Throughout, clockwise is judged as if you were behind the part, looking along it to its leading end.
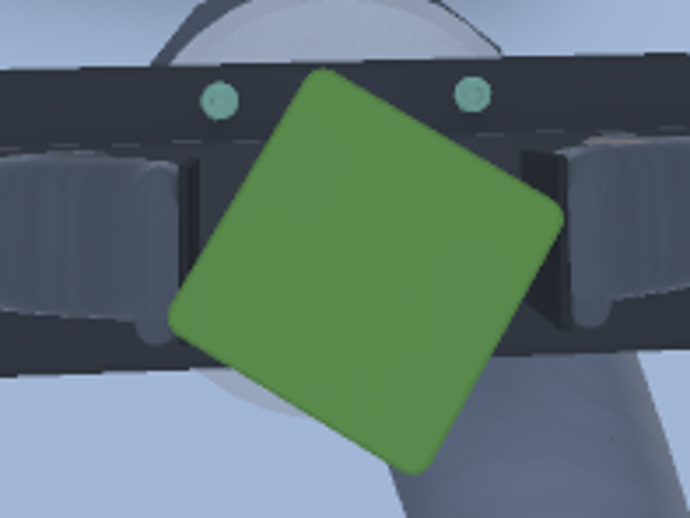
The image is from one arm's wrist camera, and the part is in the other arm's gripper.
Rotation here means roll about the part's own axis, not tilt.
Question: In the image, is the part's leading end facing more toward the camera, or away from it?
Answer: Toward
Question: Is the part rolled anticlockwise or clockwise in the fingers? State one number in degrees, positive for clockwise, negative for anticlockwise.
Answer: -32.0
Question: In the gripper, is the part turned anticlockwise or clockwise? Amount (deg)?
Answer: Anticlockwise, 32.0 degrees
